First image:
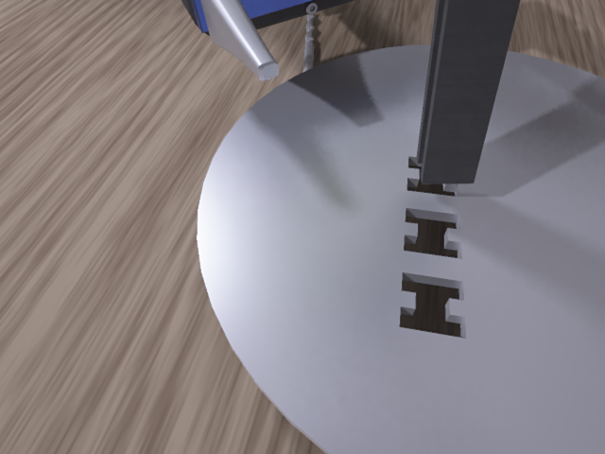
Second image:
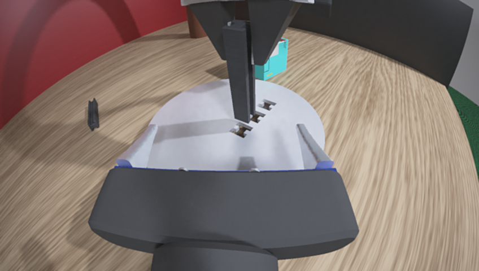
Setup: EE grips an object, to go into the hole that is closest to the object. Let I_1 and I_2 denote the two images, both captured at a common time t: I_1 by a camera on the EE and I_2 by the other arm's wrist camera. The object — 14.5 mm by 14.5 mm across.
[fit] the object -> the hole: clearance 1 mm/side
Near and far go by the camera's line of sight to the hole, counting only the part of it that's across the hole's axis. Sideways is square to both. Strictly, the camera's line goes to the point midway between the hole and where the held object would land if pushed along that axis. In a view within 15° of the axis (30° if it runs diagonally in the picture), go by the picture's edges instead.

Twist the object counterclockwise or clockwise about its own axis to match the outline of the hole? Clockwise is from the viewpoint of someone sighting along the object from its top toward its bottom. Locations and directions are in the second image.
Clockwise
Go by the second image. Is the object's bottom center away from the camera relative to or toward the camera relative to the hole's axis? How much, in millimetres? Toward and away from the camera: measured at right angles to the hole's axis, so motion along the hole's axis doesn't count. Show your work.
The second image: bottom at (245, 116), hole at (241, 129)
The first image: bottom at (443, 171), hole at (432, 175)
Let g be the gap along the axis, d the offset away from the second image's camera, and s the offset to the right in the second image
s ≈ 4.1 mm
In the second image it looks 12.2 mm out along the axis: 0.73 g + 0.68 d - 0.01 s = 12.2
In the first image it looks 2.1 mm out along the axis: 0.73 g - 0.45 d - 0.52 s = 2.1
Solving: g = 10.2 mm, d = 7.1 mm
Answer: Away, 7.1 mm
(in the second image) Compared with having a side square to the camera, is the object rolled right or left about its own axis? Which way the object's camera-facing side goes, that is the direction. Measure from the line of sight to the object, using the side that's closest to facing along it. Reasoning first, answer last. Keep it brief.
Across its bottom, its midline runs from (239, 114) to (251, 118)
Square to the camera, that would run from (238, 116) to (252, 115)
So it's rolled about 31° left
Answer: Left
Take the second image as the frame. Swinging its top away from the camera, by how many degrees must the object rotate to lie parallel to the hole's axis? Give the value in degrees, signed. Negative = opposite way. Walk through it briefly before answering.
Bottom at (245, 116)
50 mm back along its center line: (241, 73)
If it were straight, that would be at (243, 66)
The difference has a component of 5.1 px toward the camera
At about 0.55 px/mm, that's 5.1 / 0.55 = 9.3 mm
Its top leans asin(9.3 / 50) = 11° that way, so its bottom points away from the camera
Answer: +11
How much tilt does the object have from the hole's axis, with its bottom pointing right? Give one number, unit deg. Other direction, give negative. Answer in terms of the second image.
+2
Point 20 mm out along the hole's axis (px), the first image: (448, 128)
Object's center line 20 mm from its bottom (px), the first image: (454, 110)
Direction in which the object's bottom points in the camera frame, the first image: [0.08, 0.74, 0.67]
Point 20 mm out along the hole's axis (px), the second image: (240, 112)
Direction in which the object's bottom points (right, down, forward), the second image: [0.07, 0.57, 0.82]
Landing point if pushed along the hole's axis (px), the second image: (245, 124)
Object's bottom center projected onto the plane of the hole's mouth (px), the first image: (435, 193)
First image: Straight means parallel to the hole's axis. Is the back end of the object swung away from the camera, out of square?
Yes
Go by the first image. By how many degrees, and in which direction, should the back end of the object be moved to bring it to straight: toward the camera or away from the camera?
8°, toward the camera
